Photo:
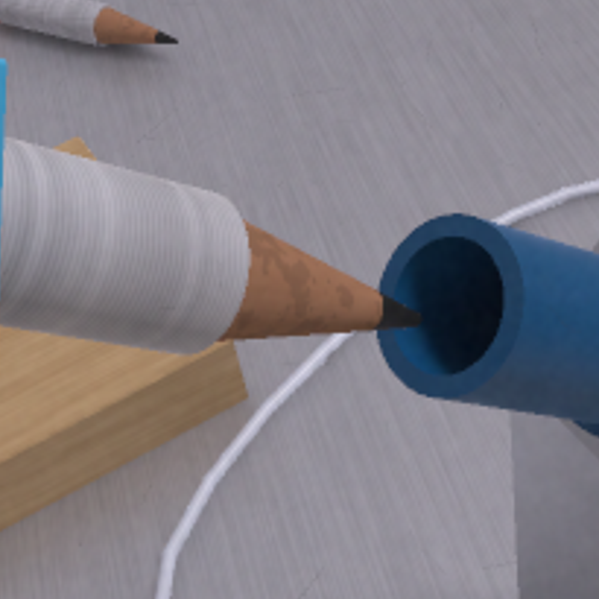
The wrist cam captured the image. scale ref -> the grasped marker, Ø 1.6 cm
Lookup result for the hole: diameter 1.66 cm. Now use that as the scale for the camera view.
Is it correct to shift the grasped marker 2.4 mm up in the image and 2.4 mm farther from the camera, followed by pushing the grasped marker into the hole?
Yes. It's already straight, so go ahead.

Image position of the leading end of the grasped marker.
(416, 319)

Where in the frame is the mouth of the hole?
(445, 305)

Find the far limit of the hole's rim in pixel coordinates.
(393, 294)

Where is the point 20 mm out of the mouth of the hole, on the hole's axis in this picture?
(326, 278)

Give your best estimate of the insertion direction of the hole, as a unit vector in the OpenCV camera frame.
[0.77, 0.19, 0.61]

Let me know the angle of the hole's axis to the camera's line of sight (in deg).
39.8°

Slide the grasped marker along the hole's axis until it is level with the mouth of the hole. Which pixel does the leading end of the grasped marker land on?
(457, 328)
